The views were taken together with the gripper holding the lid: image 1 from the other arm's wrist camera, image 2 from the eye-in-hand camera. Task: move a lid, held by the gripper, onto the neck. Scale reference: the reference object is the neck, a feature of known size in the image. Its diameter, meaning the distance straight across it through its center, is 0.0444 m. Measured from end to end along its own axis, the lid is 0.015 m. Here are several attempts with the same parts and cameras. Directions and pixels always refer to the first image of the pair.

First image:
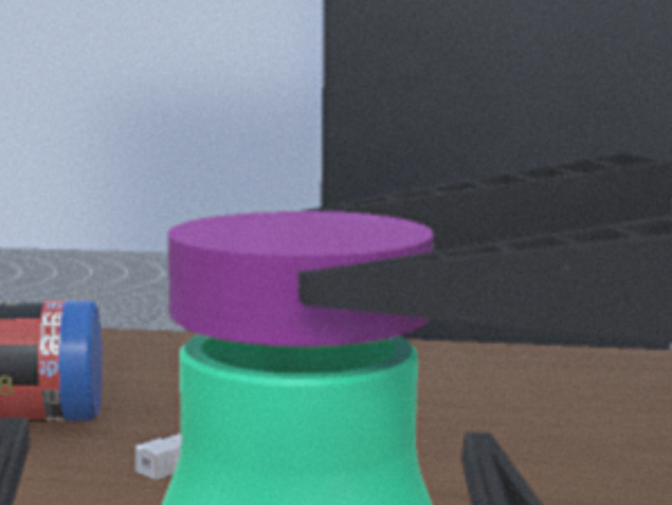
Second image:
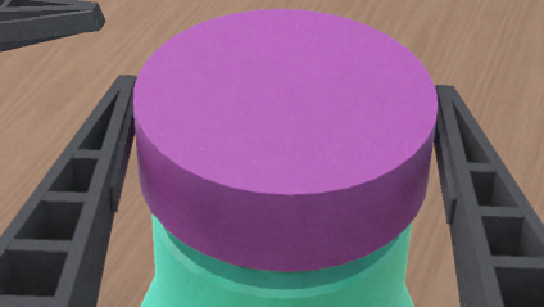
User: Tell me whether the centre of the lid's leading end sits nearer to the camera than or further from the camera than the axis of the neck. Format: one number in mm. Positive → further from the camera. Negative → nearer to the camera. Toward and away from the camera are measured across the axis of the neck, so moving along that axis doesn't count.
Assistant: 0
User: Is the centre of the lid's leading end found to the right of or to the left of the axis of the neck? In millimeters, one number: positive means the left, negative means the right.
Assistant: 0
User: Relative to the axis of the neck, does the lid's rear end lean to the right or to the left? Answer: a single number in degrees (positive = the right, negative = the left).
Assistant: 0
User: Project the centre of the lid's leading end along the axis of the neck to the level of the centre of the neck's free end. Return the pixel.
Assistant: [298, 346]

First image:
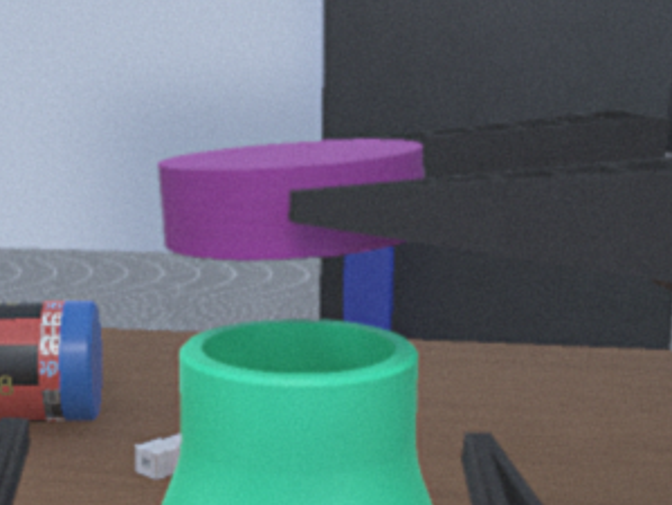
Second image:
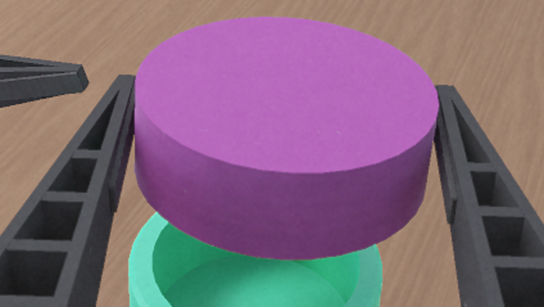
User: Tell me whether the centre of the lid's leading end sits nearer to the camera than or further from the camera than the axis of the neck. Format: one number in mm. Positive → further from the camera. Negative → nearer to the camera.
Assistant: +3
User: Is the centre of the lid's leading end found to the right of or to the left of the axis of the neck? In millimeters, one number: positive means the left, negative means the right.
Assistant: +1
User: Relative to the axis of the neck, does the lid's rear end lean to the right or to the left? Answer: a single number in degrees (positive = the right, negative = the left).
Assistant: -4
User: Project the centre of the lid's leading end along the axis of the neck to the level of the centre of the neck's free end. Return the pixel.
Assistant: [293, 341]

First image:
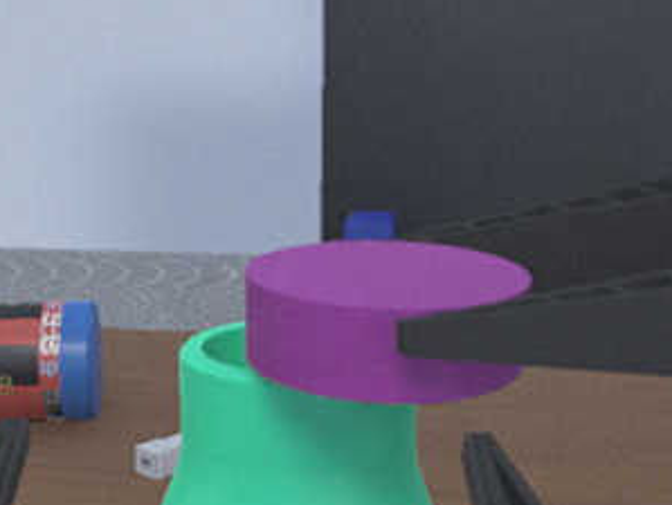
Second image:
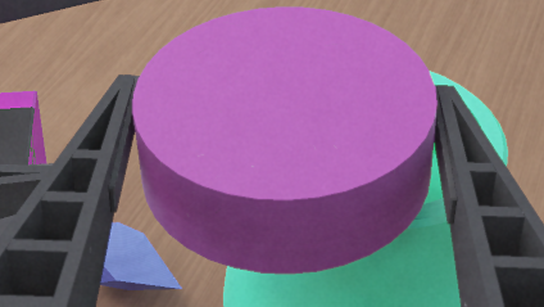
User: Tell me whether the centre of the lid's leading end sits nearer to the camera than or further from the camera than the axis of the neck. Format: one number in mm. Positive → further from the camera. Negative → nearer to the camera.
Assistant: -13
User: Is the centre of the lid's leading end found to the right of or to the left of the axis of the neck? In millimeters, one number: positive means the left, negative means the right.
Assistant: -15
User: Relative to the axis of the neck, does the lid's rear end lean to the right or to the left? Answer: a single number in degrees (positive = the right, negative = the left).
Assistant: +1
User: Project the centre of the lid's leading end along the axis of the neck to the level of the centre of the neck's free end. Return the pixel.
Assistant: [382, 367]

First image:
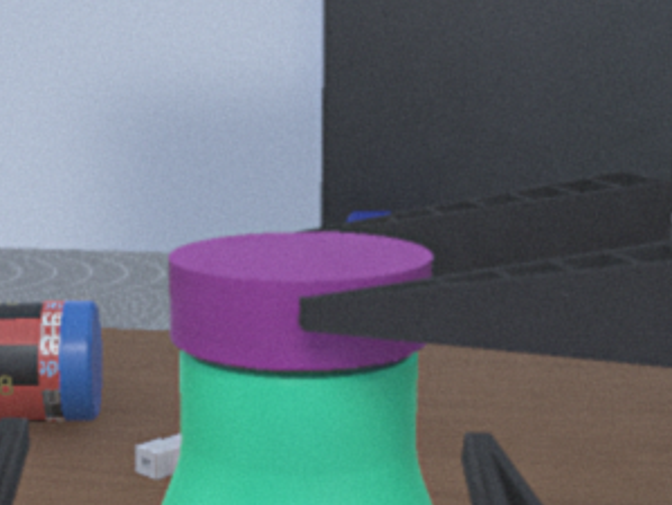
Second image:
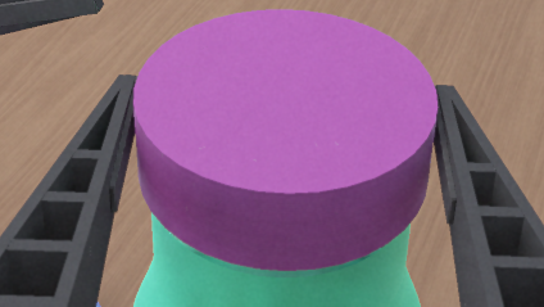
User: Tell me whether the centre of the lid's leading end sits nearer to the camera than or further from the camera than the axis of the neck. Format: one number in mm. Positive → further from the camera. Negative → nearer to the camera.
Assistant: 0
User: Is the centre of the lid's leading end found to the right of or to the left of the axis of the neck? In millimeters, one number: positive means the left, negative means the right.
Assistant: 0
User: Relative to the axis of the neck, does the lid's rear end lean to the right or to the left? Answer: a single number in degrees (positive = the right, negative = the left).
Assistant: 0
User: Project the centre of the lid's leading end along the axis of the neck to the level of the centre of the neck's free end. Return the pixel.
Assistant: [299, 346]
